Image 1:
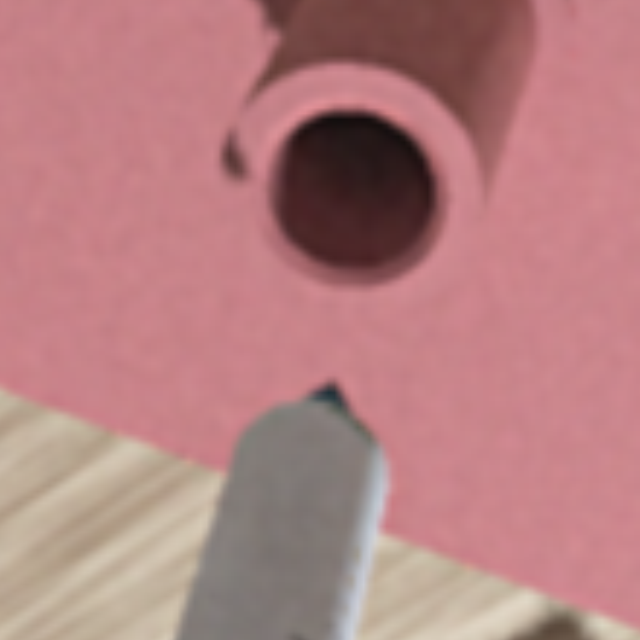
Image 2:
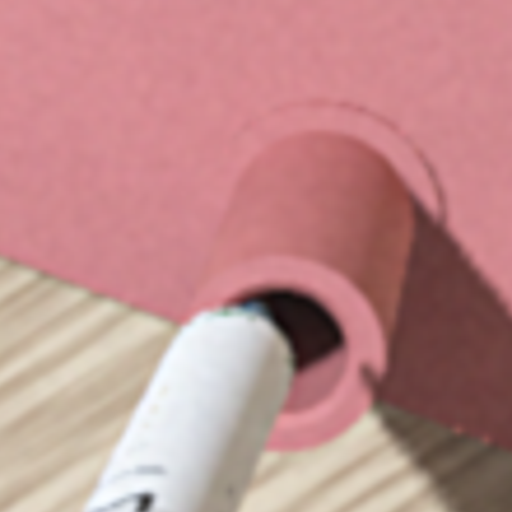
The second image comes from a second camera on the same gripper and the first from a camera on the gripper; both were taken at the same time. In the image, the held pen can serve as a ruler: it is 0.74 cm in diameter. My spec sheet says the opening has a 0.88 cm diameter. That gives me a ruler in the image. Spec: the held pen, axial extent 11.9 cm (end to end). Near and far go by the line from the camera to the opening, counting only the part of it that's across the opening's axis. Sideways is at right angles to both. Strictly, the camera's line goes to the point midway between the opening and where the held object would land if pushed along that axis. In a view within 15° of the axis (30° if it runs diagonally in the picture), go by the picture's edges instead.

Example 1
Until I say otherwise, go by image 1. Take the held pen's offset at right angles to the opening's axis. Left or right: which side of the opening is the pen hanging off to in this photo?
right

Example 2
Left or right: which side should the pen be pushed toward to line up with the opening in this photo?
left

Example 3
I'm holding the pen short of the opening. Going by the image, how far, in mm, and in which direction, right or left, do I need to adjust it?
2.8 mm, left

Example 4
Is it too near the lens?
No

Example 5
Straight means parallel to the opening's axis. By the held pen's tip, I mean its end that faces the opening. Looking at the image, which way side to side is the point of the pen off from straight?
Left

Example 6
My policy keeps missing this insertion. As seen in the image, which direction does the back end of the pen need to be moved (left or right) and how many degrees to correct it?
Left, 2 degrees
